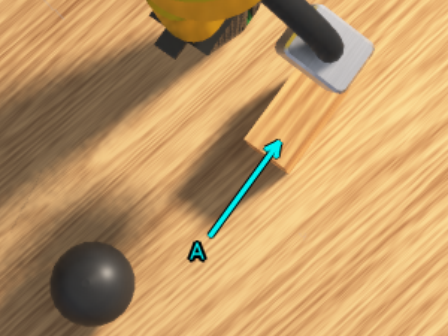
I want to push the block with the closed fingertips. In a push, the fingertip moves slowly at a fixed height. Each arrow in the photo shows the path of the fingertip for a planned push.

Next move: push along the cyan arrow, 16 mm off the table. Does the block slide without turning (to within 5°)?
Yes
